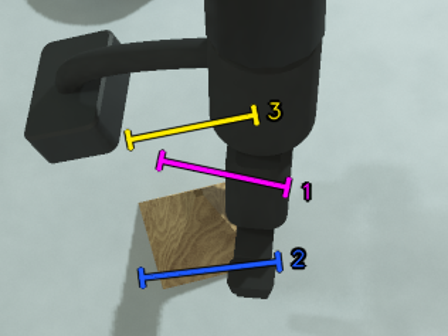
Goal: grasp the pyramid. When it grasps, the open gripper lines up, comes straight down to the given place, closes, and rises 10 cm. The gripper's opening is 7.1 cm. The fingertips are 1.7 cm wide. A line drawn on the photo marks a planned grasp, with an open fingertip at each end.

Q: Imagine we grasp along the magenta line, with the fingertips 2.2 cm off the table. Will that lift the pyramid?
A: No
